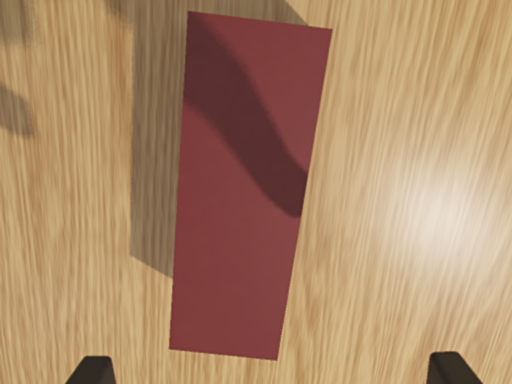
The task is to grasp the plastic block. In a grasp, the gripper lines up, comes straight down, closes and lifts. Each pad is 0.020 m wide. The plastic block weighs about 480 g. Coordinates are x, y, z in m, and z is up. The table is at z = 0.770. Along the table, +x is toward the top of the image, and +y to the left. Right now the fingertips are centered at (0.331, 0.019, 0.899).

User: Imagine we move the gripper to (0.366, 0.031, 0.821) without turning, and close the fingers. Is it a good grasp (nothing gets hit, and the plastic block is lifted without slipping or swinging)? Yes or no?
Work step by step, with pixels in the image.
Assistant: Open fingertips: (136, 193) and (347, 189)
Their height above the table: 0.051 m
Way in: clear.
The fingers overlap it by 0.007 m from their tips.
Width at the pads: 0.059 m
Once gripped, the pads press on it about 10° from head-on.
Weight: about 480 g
Center of mass: (242, 190), 0.008 m horizontally from the middle of where it's gripped
The pads can hold that.
Answer: Yes
